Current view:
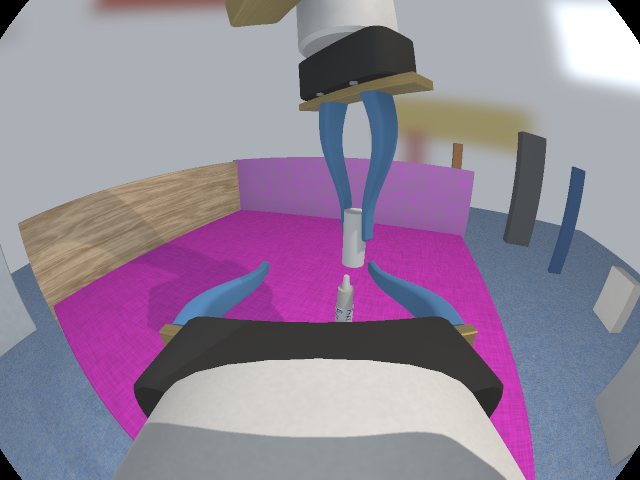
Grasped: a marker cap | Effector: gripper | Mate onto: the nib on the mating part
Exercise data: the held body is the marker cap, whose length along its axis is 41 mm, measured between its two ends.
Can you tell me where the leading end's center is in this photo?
[352, 262]

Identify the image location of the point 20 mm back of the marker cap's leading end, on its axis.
[354, 238]

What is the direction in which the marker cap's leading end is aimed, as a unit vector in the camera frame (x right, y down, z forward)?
[0.00, 0.92, 0.39]

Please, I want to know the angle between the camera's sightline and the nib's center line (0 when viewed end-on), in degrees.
59

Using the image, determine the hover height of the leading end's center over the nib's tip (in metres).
0.0072

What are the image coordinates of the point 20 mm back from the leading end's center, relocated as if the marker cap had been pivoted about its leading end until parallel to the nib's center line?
[354, 238]

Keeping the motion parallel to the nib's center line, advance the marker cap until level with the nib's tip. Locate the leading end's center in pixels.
[352, 270]

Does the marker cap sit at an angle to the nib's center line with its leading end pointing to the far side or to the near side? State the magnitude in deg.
0°

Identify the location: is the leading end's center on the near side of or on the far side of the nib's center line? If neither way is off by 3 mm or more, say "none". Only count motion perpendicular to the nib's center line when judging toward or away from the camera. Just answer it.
far side

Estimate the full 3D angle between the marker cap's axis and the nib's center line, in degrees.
0
